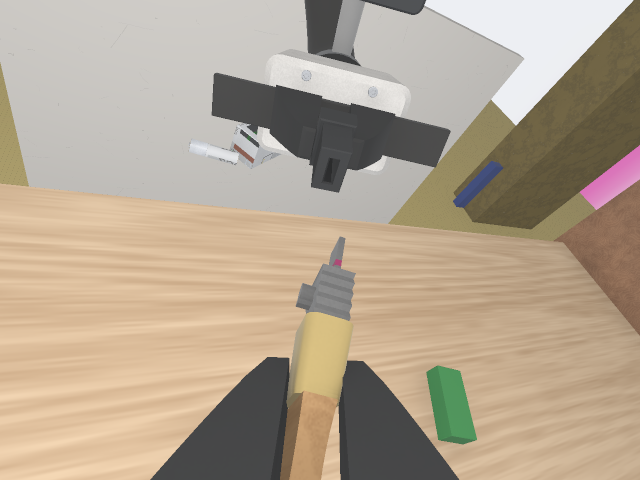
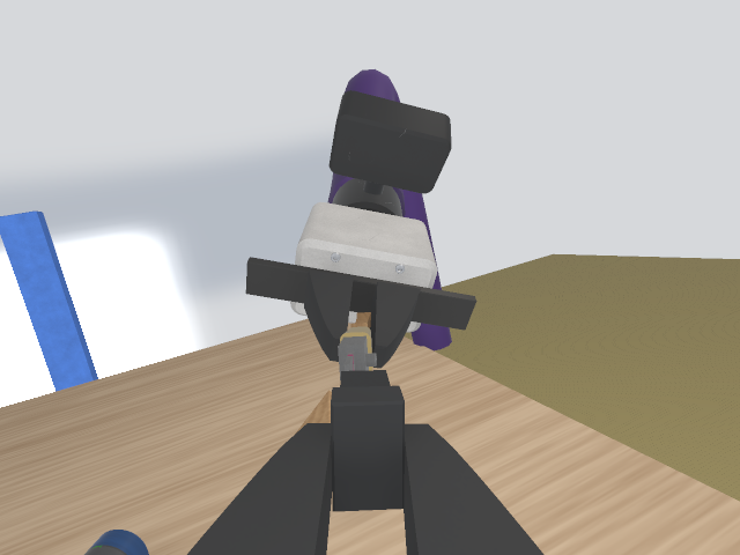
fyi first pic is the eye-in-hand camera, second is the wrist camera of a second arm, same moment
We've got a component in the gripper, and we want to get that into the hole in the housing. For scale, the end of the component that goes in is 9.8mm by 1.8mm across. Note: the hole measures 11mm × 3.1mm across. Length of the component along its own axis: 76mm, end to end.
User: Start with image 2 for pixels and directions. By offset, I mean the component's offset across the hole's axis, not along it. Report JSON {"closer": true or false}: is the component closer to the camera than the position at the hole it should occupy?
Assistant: {"closer": false}
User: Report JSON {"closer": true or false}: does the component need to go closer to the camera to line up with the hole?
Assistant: {"closer": true}
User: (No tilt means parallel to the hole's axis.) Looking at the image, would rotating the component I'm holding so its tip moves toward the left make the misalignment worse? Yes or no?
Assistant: Yes
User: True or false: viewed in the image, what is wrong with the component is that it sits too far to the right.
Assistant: False
